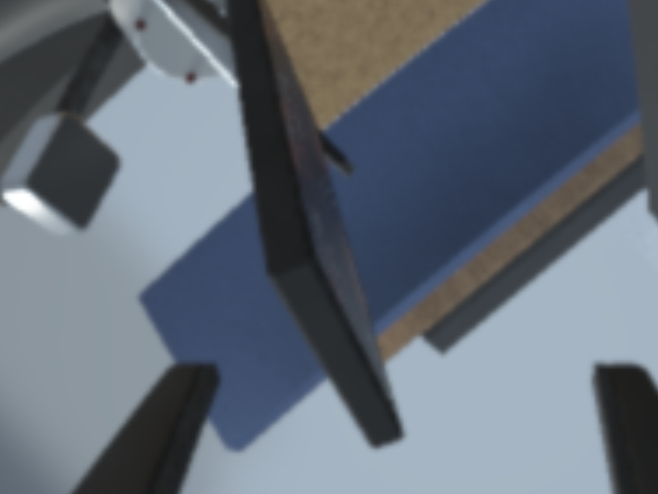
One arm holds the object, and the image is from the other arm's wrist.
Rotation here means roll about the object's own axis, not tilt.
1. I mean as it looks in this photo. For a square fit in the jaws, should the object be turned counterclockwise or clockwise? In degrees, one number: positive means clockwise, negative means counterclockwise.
-15
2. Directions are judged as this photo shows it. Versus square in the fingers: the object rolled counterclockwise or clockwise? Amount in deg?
clockwise, 15°
